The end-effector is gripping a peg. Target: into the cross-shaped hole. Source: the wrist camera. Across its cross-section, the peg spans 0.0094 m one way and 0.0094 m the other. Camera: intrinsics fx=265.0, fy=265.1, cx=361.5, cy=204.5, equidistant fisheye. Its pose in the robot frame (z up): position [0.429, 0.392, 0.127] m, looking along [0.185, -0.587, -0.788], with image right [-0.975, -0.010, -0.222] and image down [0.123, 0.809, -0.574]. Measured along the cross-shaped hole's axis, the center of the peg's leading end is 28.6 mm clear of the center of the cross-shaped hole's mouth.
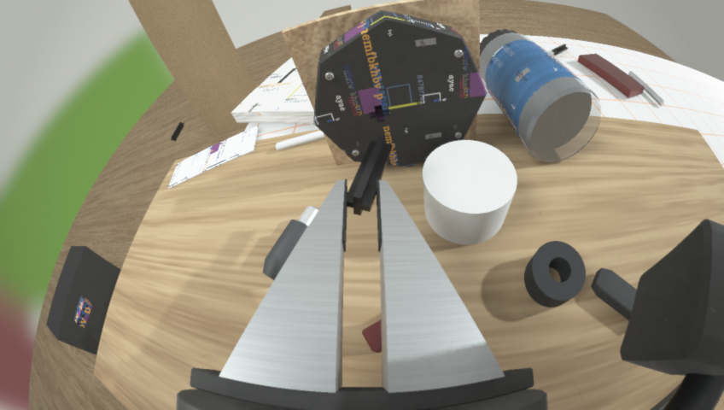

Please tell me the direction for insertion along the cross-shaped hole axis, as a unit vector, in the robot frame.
[0.06, -1.00, 0.00]

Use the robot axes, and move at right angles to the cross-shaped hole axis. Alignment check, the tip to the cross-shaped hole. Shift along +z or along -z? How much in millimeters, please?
-z, 3 mm

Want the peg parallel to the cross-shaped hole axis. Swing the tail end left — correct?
No

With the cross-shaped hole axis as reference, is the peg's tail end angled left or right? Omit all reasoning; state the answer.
Left

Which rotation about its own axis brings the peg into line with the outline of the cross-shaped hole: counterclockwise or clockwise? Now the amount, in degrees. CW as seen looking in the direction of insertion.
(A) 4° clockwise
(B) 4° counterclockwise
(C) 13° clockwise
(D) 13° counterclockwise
D

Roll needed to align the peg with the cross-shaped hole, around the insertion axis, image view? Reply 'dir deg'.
ccw 13

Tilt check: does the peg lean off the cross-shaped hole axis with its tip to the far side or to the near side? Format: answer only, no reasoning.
Far side

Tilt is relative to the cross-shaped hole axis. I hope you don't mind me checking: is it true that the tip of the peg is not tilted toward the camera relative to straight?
Yes

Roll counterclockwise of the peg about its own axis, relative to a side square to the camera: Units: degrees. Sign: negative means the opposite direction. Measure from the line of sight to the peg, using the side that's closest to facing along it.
14

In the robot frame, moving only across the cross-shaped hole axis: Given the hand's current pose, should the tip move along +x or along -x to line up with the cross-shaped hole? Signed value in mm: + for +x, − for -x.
-1

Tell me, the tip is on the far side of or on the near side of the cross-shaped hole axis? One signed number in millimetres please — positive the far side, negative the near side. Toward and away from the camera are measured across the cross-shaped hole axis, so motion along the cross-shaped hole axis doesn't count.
-3
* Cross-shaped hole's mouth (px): (379, 113)
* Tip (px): (381, 144)
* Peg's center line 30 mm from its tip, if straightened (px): (389, 198)
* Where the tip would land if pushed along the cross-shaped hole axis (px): (376, 109)
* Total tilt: 19°
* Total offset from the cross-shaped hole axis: 3 mm
